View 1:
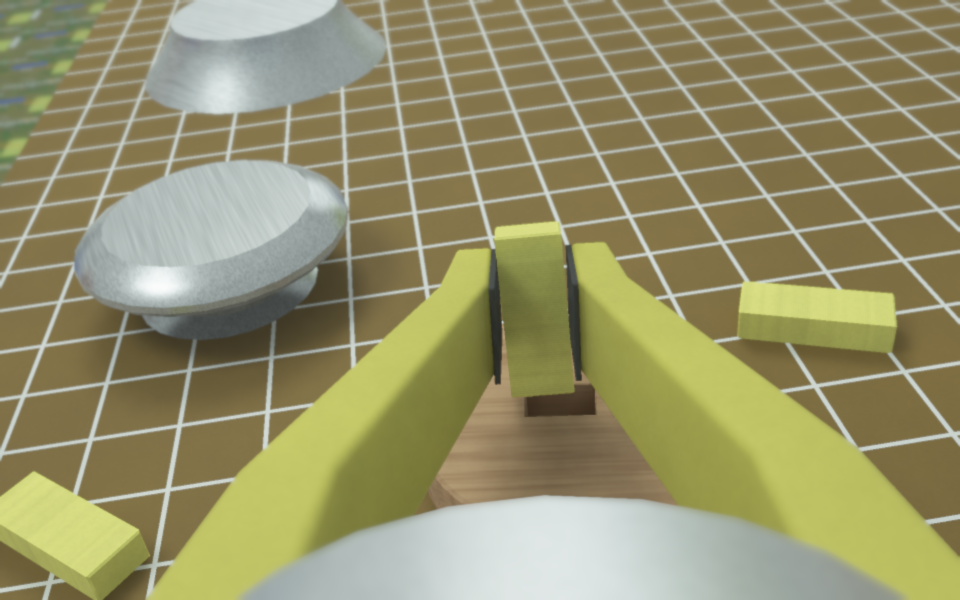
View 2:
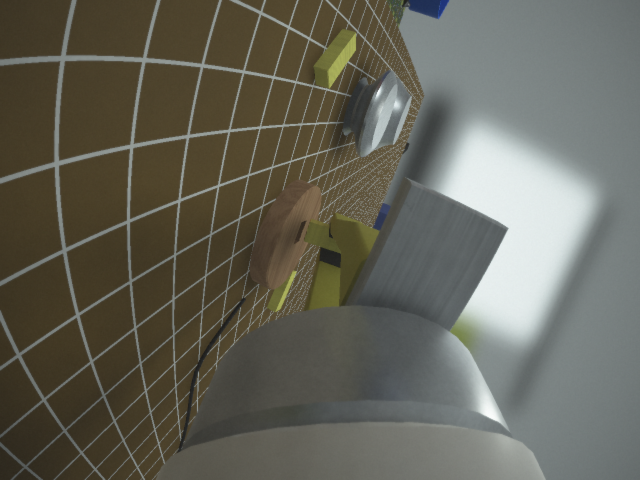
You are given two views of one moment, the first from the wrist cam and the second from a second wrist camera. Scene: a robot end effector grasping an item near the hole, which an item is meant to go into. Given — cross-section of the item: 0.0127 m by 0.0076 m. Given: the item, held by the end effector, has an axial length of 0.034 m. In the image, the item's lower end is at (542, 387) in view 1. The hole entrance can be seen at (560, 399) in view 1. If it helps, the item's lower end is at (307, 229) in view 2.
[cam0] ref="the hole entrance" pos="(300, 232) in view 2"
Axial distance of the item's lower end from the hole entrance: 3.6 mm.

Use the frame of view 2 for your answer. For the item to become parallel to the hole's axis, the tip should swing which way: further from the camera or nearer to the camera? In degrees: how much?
13 degrees further
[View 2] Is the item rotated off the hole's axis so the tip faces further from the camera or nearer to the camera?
Nearer
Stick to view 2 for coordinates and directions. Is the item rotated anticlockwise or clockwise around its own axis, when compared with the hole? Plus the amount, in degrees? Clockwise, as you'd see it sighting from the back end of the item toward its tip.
2 degrees anticlockwise
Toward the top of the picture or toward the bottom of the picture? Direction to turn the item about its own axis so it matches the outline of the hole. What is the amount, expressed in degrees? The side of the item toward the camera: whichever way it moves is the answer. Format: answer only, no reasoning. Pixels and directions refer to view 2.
2 degrees up
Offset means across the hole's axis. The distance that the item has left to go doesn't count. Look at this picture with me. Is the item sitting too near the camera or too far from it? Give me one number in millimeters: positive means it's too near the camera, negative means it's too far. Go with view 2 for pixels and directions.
+1.2 mm
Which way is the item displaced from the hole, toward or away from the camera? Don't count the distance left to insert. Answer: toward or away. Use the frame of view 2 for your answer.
toward
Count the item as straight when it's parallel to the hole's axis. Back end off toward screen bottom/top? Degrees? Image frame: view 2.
Toward screen top, 6°
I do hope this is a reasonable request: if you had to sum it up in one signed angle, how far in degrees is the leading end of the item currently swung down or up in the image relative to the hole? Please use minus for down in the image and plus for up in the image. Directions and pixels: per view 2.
-6°
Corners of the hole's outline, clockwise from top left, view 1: (525, 386), (594, 383), (596, 414), (524, 416)
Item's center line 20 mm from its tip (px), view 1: (534, 297)
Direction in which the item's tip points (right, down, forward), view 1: [0.11, 0.93, 0.35]
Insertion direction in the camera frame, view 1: [0.10, 0.81, 0.57]
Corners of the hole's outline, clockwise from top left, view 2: (301, 222), (306, 220), (298, 241), (293, 244)
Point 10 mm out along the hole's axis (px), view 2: (314, 239)
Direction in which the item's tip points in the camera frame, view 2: [-0.95, -0.32, -0.05]
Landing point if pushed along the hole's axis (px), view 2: (301, 227)
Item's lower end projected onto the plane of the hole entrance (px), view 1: (543, 400)
